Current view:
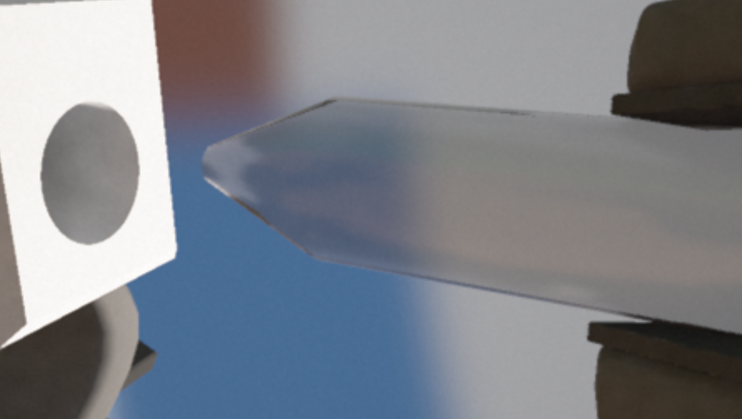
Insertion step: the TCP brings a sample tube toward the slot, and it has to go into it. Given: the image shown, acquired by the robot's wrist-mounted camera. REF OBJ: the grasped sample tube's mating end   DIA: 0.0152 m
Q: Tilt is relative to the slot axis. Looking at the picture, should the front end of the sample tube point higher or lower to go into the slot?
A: lower
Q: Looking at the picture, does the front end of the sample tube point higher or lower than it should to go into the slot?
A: higher
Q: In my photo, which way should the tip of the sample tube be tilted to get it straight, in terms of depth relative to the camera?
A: Toward the camera
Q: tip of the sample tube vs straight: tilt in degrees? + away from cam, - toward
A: +2°
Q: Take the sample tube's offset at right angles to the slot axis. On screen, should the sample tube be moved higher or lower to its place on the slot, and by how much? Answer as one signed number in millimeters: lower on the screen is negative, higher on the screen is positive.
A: -1.9 mm
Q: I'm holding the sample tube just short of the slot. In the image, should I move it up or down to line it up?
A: down
